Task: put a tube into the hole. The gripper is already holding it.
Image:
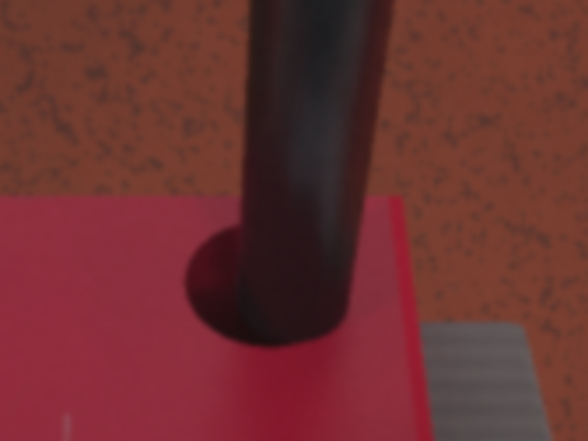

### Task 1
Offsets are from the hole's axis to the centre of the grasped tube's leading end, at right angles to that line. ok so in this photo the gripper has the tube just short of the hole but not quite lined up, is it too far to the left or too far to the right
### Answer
too far to the right

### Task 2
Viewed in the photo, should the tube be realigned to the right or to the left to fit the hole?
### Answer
Left

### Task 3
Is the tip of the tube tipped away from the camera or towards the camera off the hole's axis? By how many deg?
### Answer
0°

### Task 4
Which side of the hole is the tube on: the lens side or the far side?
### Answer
the lens side

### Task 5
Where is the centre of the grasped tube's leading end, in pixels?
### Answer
[292, 298]

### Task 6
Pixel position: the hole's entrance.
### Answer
[266, 282]

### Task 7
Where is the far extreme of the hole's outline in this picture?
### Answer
[272, 221]

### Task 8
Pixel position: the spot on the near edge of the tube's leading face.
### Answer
[289, 342]

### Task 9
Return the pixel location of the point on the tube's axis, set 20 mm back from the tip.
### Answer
[314, 78]

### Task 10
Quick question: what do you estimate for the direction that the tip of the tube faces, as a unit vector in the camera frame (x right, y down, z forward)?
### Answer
[0.00, 0.59, 0.81]

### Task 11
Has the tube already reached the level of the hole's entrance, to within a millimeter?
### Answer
yes

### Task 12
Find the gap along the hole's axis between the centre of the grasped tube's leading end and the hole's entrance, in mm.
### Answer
0 mm

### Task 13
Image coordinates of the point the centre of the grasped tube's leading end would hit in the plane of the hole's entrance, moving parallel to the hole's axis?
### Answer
[292, 299]
